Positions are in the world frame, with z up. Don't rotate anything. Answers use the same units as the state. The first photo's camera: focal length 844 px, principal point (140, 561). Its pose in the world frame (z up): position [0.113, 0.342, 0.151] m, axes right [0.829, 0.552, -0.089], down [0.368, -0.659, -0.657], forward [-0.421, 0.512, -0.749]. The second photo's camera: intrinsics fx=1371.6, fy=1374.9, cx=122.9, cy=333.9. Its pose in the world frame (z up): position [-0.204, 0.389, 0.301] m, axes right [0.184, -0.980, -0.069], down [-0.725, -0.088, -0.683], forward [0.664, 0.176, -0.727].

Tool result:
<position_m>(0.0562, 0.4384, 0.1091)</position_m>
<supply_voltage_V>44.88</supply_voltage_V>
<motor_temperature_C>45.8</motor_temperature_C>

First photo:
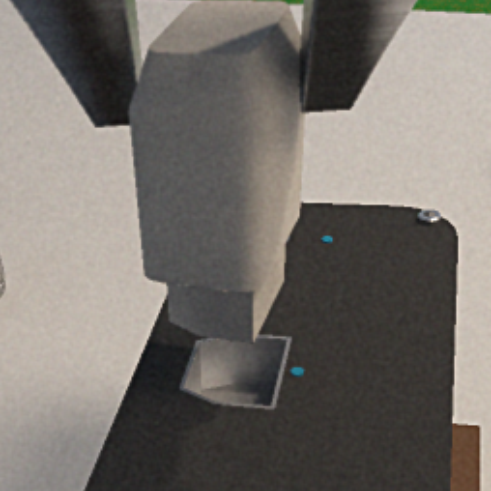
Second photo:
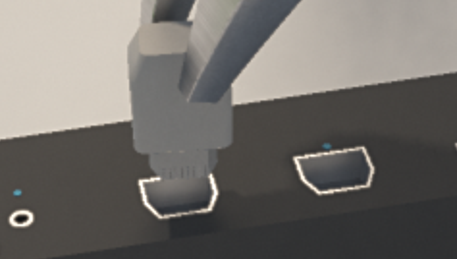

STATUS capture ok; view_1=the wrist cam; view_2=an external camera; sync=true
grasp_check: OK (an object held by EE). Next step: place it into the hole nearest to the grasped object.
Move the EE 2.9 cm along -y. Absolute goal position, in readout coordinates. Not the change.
(0.0562, 0.4094, 0.1091)
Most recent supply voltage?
44.88 V
